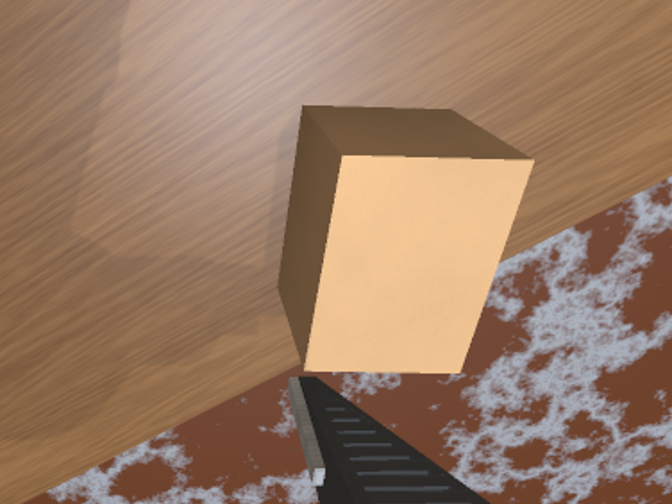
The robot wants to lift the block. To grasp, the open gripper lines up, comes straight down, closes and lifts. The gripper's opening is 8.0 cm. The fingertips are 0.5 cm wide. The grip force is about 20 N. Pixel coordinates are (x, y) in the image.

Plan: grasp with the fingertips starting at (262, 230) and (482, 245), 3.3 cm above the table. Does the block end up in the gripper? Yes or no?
Yes
